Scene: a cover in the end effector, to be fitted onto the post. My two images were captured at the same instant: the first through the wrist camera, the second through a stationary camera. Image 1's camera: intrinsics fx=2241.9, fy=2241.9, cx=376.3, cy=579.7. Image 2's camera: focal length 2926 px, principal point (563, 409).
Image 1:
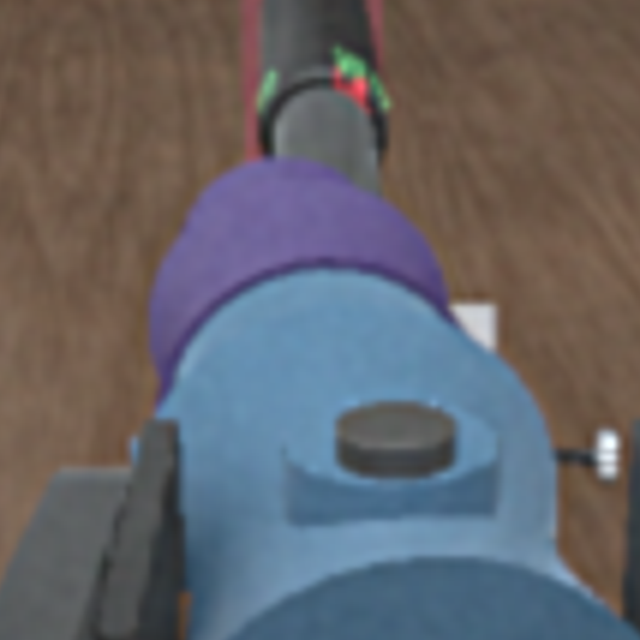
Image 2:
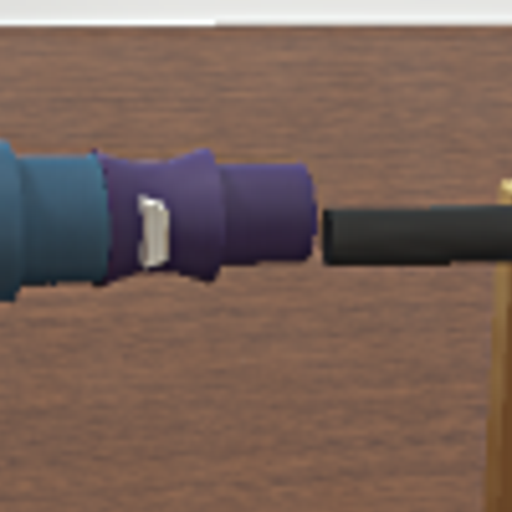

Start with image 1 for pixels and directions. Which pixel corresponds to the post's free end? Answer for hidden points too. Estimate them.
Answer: (334, 281)
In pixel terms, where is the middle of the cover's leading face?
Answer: (282, 257)
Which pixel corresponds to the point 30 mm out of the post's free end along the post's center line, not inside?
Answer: (344, 430)
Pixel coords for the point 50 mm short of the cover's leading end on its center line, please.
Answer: (354, 537)
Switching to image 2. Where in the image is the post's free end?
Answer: (326, 237)
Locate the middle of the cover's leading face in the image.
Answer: (303, 212)
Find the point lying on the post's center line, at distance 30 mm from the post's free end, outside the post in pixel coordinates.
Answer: (132, 240)
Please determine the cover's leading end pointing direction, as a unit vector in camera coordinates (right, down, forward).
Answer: [0.93, -0.05, 0.36]
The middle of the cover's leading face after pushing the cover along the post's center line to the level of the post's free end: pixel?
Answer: (321, 212)
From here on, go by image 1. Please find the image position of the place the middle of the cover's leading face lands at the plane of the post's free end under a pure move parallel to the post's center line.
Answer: (282, 245)
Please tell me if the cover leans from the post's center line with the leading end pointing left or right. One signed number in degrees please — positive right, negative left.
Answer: -4
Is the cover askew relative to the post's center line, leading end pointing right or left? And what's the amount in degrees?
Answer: left, 4°
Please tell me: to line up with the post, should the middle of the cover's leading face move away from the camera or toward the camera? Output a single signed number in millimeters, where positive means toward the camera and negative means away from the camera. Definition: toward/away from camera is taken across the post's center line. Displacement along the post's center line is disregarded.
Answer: -3.0
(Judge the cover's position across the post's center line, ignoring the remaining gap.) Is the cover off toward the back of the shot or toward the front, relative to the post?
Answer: Toward the front
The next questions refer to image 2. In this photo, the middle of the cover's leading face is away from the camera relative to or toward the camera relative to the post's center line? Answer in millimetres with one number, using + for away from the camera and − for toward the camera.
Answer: 3.1
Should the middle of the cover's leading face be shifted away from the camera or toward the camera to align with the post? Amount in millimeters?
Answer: toward, 3.1 mm
